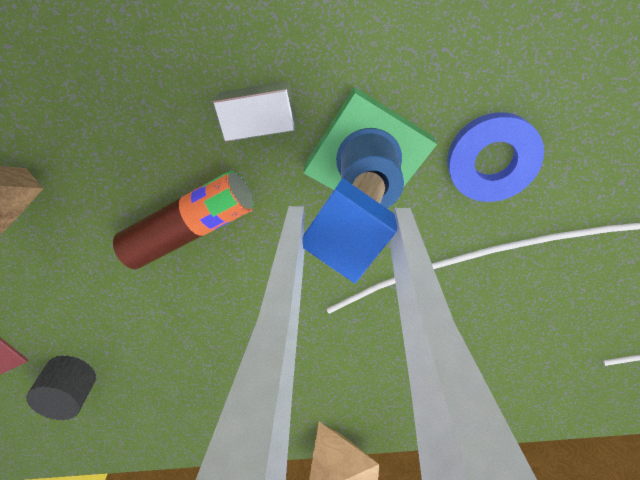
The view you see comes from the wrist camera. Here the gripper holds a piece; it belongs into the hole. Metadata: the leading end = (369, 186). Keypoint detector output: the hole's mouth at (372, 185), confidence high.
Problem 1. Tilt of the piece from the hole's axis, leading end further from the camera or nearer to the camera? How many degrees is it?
Further, 12.4 degrees
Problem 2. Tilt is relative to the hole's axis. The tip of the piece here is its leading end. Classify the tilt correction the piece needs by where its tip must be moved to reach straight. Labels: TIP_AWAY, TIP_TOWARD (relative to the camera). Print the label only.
TIP_TOWARD
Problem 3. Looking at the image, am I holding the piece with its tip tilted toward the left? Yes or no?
No
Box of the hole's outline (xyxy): [356, 170, 389, 199]
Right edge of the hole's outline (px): (389, 183)
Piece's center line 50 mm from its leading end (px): (347, 232)
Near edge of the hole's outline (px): (370, 170)
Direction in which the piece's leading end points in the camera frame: [0.22, -0.38, 0.90]
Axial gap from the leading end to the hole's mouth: 1.6 mm
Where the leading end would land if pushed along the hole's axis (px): (368, 185)
